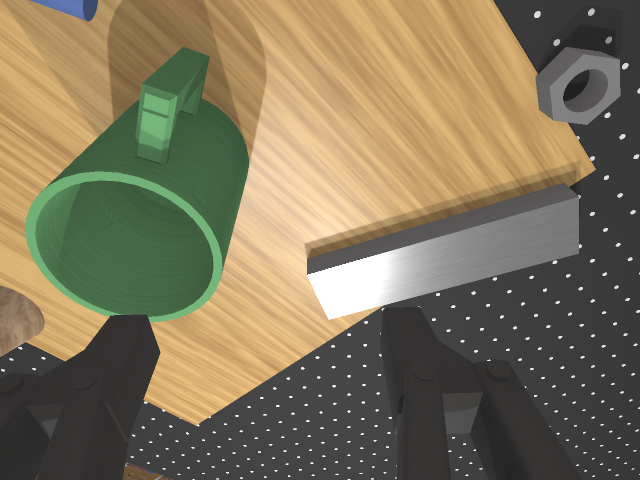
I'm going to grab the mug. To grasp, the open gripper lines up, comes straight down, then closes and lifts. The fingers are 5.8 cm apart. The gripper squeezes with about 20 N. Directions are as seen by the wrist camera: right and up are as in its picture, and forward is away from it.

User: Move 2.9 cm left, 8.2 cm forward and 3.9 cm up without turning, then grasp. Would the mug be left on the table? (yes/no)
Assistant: no

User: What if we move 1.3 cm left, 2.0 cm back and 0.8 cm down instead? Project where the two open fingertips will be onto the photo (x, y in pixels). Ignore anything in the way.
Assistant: (55, 396) and (332, 388)

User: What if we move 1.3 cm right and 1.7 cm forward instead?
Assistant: (221, 321) and (417, 316)

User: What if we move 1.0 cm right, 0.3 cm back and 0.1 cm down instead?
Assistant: (187, 342) and (421, 336)

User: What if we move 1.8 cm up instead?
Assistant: (154, 263) and (381, 257)

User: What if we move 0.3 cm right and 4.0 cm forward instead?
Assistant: (207, 309) and (374, 305)

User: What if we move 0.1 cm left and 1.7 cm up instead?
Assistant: (150, 267) and (377, 261)

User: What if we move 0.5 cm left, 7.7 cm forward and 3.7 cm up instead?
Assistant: (211, 210) and (345, 207)
